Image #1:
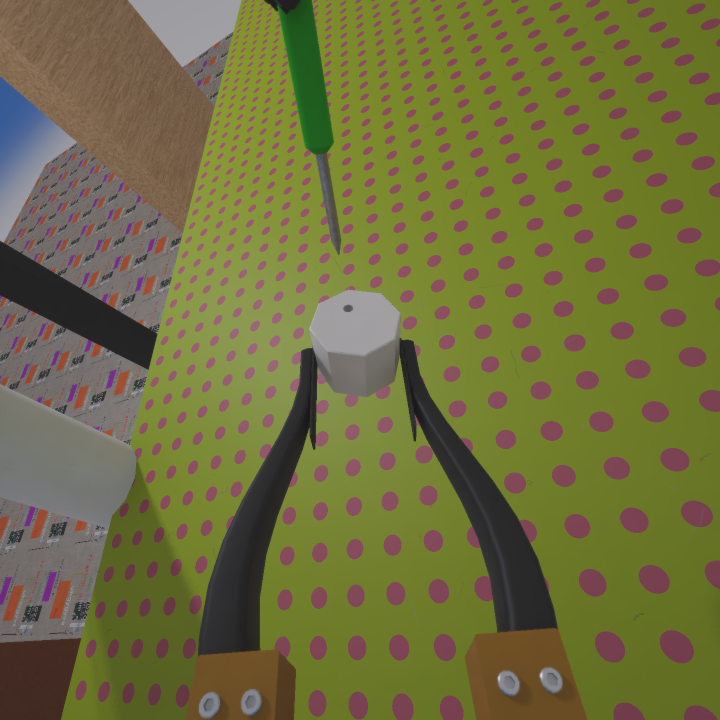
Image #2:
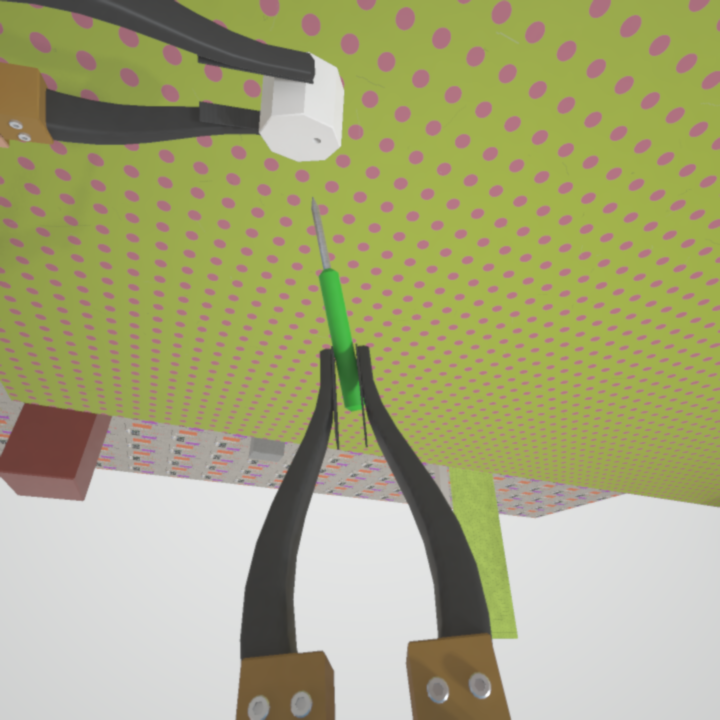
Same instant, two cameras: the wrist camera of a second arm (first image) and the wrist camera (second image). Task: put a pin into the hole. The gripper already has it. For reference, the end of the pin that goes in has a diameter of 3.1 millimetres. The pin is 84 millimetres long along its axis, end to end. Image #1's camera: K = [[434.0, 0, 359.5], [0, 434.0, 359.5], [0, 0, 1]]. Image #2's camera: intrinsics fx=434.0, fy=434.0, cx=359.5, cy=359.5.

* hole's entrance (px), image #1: [348, 308]
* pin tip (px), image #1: [338, 254]
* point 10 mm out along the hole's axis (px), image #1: [346, 287]
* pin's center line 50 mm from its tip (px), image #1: [304, 60]
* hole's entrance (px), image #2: [316, 140]
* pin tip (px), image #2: [312, 197]
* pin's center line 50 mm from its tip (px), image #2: [338, 321]
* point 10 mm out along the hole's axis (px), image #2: [315, 164]
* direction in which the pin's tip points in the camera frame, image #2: [-0.20, -0.98, 0.09]
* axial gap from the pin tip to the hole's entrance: 23.9 mm
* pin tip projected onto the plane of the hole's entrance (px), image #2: [316, 138]
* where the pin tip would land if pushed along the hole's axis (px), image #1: [344, 309]

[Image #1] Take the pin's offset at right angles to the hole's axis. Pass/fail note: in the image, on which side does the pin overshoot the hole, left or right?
Left

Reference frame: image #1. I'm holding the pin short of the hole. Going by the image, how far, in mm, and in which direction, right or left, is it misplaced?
1.2 mm, left

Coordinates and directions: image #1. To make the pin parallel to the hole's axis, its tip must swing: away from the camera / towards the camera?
away

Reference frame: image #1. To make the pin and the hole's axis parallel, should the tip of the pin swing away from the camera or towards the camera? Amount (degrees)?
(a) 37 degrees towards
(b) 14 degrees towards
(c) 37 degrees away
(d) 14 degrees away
d

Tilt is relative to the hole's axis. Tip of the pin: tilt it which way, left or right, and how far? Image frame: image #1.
4° to the left

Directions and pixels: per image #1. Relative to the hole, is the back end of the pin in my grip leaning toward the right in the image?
No

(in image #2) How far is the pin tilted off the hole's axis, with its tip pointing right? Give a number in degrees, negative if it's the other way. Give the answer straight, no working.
-14

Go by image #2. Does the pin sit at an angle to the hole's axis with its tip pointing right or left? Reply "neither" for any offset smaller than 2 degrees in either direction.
left

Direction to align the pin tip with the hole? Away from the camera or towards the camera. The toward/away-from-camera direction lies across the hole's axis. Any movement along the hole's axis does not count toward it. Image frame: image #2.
away

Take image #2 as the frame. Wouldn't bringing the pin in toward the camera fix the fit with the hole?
No
